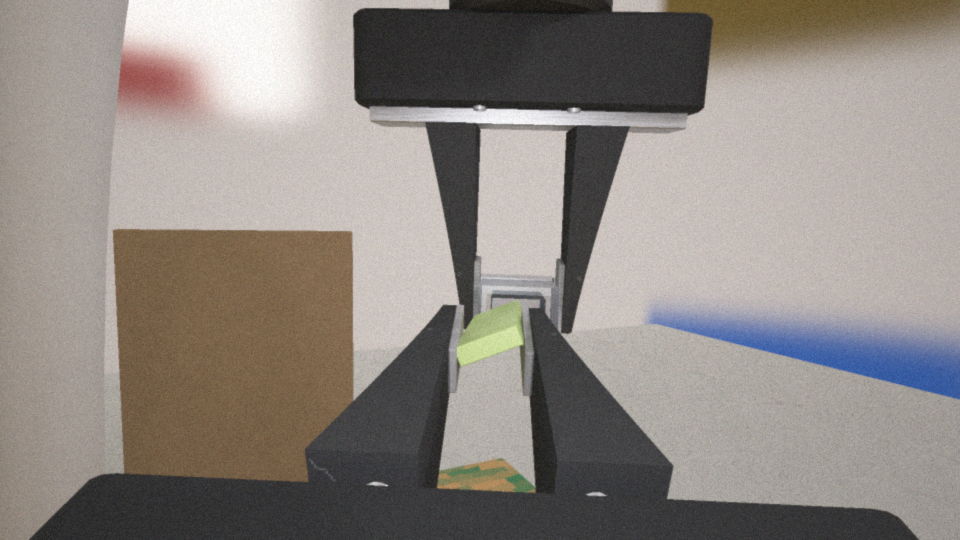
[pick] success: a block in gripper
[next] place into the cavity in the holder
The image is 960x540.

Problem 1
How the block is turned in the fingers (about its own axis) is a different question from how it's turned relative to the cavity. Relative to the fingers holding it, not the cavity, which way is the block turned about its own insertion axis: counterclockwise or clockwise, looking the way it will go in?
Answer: Counterclockwise

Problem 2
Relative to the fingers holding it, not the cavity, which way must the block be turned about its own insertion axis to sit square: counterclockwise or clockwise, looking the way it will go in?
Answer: Clockwise

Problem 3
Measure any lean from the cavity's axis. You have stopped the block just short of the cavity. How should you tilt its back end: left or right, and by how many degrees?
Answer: Right, 2°

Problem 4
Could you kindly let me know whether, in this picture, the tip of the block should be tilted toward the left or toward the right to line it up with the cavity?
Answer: The tip should be tilted toward the left.

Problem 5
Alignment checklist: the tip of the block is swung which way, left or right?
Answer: right

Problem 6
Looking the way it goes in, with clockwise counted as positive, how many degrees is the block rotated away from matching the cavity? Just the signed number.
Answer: -23

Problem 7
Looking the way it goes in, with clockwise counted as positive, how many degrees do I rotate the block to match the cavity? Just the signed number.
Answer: +23

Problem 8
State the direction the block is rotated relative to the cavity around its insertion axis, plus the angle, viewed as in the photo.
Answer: counterclockwise, 23°

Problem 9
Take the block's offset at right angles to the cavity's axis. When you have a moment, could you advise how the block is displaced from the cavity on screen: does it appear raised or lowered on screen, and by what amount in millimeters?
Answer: Lowered, 1 mm

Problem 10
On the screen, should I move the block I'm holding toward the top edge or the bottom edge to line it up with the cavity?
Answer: top

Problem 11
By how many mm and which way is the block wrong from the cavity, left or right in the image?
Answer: 7 mm left

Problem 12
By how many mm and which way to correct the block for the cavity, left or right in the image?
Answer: 7 mm right
